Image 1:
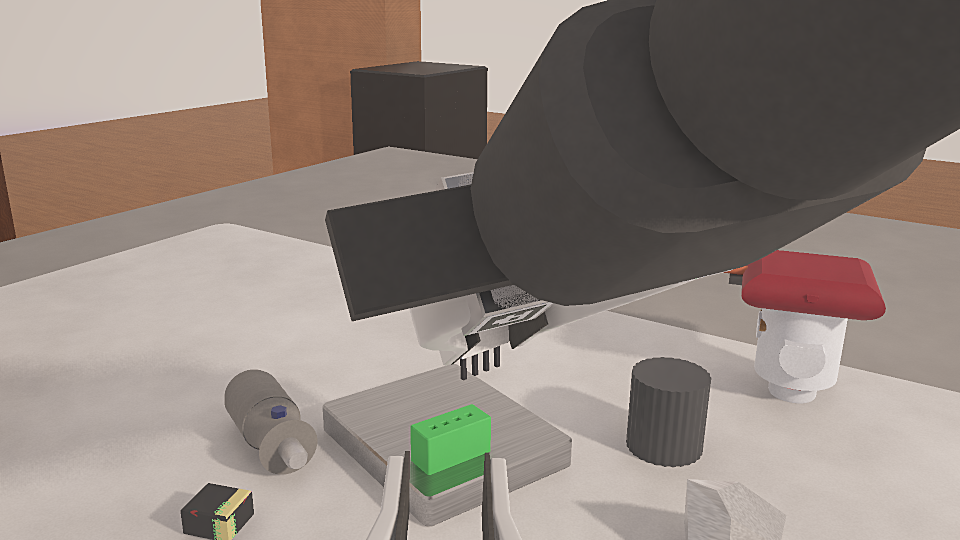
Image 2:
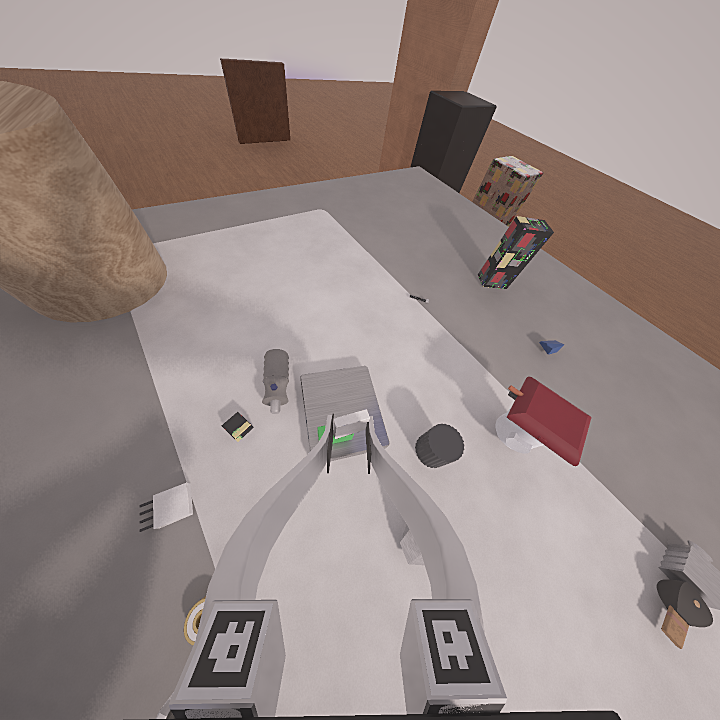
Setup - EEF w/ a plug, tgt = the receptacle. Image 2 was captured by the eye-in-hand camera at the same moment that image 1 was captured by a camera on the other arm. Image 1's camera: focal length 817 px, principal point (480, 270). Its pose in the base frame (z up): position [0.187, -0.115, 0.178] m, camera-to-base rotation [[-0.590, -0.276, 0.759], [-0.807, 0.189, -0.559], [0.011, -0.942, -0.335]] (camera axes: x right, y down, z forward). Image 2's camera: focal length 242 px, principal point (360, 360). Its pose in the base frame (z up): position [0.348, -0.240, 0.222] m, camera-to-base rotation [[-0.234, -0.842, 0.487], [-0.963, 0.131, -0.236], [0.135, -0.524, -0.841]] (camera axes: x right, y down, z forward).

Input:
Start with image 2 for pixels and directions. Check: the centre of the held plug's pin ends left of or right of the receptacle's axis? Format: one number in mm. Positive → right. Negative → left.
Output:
7.8
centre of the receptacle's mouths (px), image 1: (451, 420)
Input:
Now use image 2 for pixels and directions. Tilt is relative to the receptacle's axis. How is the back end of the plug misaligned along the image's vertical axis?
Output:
Tilted up
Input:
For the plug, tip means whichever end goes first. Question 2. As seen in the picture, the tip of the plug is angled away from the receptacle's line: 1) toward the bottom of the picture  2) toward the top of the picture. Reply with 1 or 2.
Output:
1
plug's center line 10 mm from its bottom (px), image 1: (480, 345)
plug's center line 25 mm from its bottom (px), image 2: (351, 421)
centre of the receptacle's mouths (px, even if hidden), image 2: (335, 430)
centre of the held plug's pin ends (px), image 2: (347, 434)
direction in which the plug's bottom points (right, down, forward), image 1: [0.02, 0.96, 0.29]
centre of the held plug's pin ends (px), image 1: (480, 372)
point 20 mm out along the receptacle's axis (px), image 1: (451, 369)
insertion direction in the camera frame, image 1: [-0.01, 0.94, 0.33]
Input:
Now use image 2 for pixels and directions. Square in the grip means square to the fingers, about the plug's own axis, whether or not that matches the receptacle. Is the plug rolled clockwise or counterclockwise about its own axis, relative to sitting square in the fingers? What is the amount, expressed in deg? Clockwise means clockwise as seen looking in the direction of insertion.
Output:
counterclockwise, 20°
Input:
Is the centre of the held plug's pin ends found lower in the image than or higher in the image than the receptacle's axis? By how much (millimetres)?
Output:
lower, 8.0 mm
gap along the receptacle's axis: 21.3 mm
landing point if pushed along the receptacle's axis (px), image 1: (480, 427)
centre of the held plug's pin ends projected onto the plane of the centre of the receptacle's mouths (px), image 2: (345, 441)
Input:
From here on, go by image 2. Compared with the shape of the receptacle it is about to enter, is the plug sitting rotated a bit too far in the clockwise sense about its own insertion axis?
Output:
No
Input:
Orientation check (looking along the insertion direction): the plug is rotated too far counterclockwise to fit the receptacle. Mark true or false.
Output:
True
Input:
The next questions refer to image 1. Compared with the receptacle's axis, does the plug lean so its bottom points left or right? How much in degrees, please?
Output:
right, 2°
